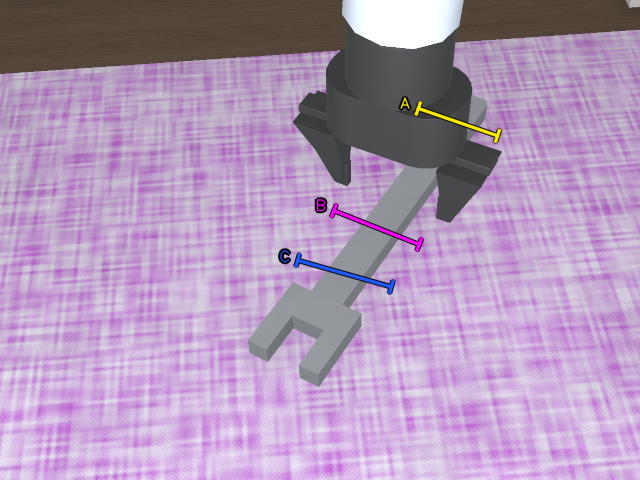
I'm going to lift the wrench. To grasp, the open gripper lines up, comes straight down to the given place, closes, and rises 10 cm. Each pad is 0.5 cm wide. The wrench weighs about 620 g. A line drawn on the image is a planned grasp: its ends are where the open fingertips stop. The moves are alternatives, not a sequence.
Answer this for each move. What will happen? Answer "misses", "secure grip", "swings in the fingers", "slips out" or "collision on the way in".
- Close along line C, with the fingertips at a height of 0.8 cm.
swings in the fingers
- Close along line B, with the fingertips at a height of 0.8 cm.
secure grip
